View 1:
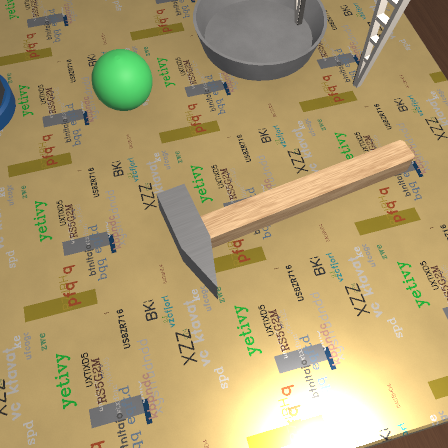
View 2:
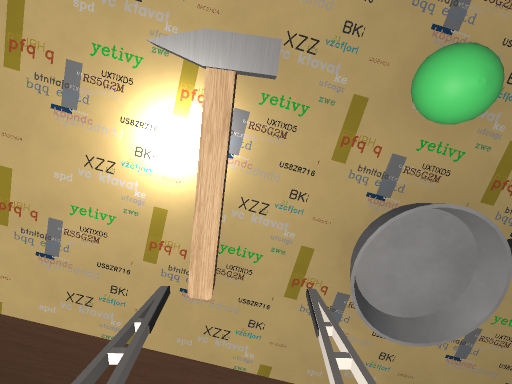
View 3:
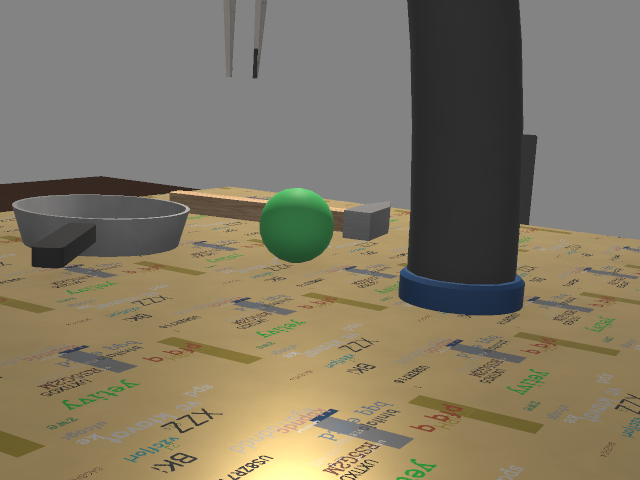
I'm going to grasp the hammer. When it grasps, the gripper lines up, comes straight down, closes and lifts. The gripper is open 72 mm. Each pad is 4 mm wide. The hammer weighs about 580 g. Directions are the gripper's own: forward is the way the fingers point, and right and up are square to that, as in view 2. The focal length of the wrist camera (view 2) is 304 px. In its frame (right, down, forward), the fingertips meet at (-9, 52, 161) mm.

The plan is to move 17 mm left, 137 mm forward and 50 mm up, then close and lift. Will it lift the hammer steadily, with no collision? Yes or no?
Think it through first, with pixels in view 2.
Open fingertips: (190, 157) and (268, 158)
Their height above the table: 14 mm
Way in: clear.
The fingers overlap it by 7 mm from their tips.
Width at the pads: 24 mm
Once gripped, the pads press on it head-on.
Weight: about 580 g
Center of mass: (225, 72), 76 mm horizontally from the middle of where it's gripped
That's more twist than the pads can resist.
Answer: No
